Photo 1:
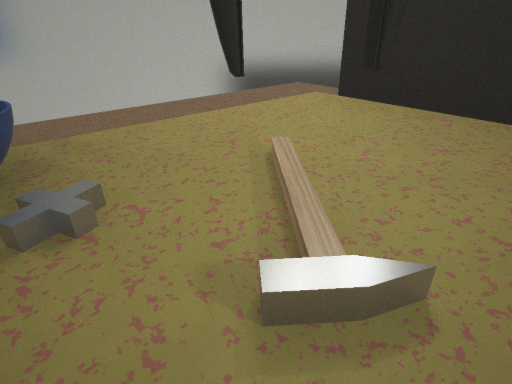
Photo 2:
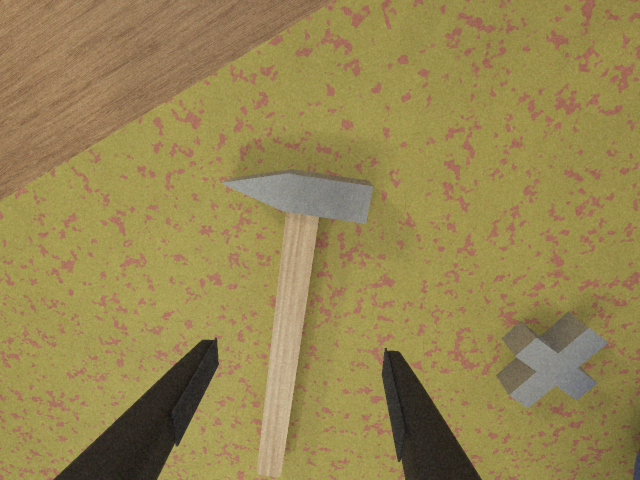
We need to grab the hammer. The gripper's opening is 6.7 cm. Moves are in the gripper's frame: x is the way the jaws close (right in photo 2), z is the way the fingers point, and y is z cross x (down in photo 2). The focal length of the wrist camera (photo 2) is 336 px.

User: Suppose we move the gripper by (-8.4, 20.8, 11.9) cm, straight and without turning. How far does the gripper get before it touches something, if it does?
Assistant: About 21.2 cm

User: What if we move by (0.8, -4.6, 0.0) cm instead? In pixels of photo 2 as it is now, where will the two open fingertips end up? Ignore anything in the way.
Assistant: (232, 246) and (417, 256)

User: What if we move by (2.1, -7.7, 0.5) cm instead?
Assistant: (269, 158) and (464, 166)

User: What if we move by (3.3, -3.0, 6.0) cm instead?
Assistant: (311, 239) and (434, 245)

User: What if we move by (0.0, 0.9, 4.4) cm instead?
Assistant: (246, 313) and (370, 320)
